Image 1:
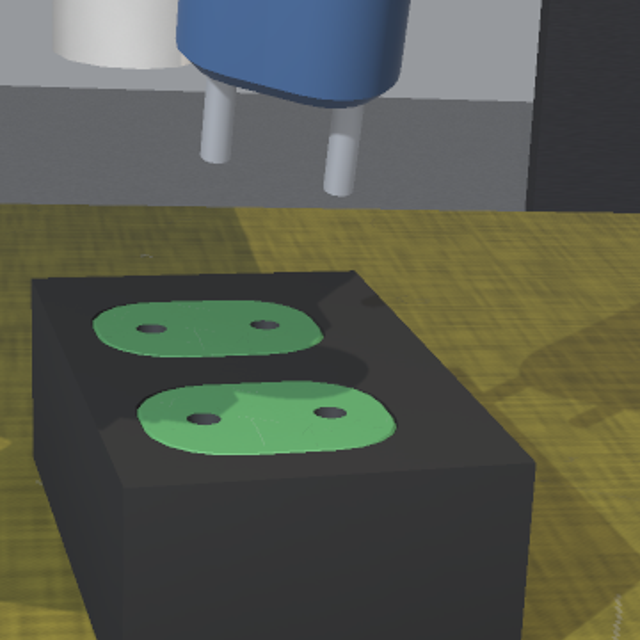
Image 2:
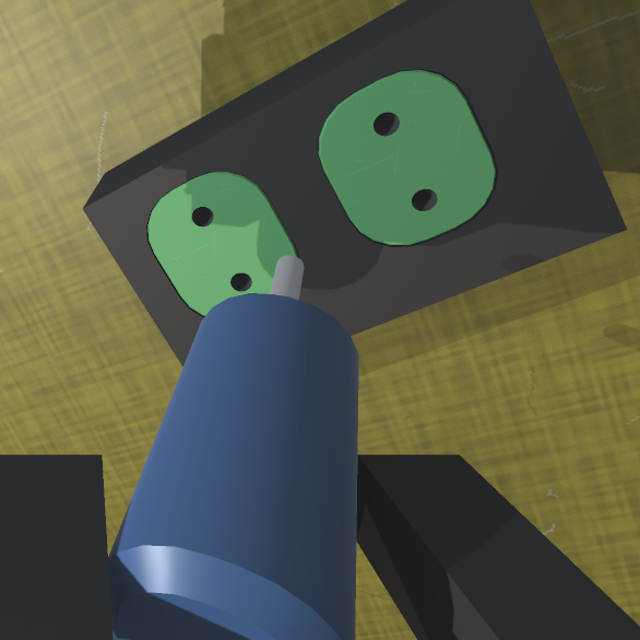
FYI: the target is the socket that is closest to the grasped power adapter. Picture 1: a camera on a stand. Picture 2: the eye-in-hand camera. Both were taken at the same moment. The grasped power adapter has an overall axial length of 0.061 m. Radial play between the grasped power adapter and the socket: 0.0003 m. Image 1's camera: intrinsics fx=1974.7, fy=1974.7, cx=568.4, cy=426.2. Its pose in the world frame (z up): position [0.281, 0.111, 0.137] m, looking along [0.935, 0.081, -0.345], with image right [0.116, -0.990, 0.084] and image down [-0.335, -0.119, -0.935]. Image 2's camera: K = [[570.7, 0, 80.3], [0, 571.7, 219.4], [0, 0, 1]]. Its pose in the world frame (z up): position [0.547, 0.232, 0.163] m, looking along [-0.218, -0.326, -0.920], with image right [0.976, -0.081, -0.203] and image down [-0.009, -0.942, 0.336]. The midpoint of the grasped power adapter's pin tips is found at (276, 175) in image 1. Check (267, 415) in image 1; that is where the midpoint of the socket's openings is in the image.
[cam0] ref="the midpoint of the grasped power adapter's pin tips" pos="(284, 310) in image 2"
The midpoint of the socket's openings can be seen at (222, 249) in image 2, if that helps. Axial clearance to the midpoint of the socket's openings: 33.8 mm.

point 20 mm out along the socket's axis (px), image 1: (272, 286)
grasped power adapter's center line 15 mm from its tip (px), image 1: (286, 82)
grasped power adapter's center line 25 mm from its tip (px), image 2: (264, 409)
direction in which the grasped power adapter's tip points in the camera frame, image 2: [0.40, -0.44, 0.80]
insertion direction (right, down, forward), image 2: [0.20, -0.34, 0.92]
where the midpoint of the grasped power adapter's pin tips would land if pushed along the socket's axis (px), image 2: (266, 240)
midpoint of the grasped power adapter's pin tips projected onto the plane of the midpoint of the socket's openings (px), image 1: (268, 392)

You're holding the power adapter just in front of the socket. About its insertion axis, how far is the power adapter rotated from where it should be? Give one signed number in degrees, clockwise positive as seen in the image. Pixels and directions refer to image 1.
+31.9°

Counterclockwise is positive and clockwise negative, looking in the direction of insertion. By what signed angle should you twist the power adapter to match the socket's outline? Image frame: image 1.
+31.9°

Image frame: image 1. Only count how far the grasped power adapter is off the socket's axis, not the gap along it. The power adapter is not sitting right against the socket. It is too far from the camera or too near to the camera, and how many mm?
Too far from the camera, by 10.3 mm.

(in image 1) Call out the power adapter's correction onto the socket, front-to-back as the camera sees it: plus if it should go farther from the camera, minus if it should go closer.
-10.3 mm

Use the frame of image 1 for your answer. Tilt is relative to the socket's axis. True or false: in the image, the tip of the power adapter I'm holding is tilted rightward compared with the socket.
False

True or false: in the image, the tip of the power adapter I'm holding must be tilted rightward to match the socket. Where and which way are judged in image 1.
True

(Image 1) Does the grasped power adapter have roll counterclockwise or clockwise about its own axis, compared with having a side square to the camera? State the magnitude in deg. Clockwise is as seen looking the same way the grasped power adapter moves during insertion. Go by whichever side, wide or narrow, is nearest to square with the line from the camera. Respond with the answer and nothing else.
16.7 deg clockwise

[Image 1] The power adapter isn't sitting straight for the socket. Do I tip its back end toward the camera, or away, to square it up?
Away

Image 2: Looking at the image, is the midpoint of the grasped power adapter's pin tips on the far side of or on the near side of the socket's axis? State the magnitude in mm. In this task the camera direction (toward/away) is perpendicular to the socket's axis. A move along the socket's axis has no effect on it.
0.9 mm to the near side
